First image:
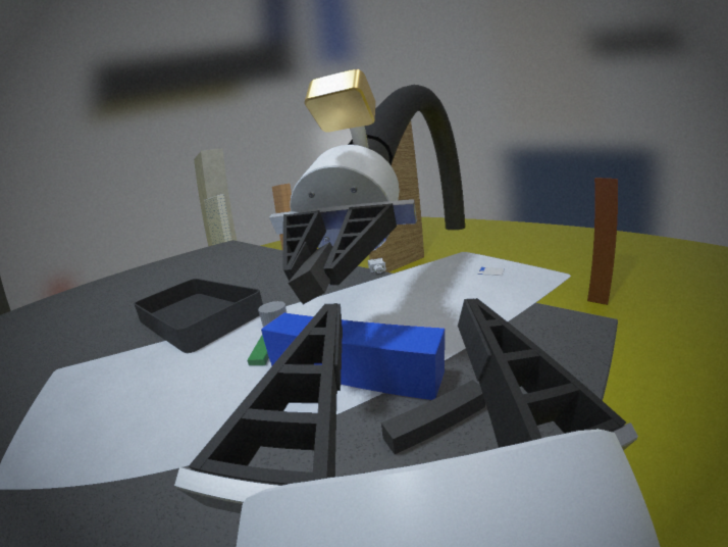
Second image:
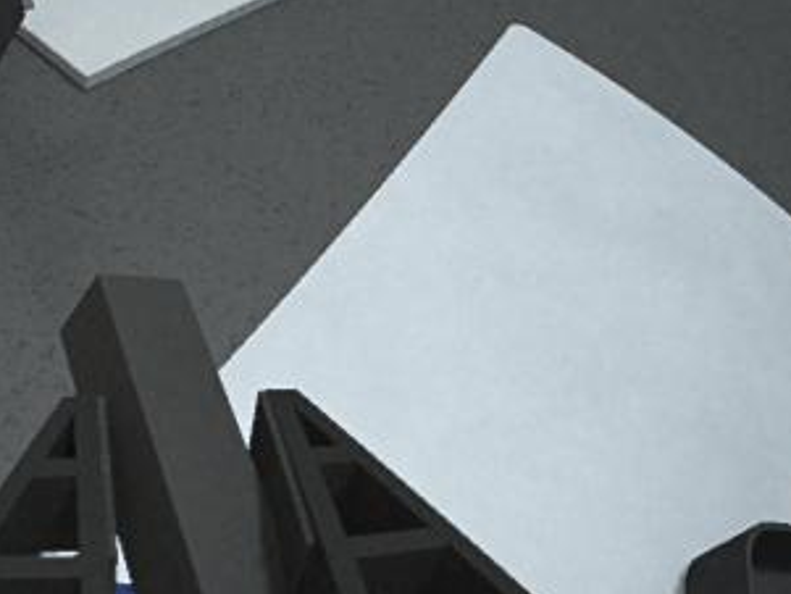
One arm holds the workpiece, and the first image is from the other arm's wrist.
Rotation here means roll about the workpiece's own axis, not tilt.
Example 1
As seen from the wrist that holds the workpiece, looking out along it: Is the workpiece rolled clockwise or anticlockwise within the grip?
Clockwise

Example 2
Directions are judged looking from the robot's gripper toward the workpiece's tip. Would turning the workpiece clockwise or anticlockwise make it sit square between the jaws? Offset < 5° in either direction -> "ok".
Anticlockwise
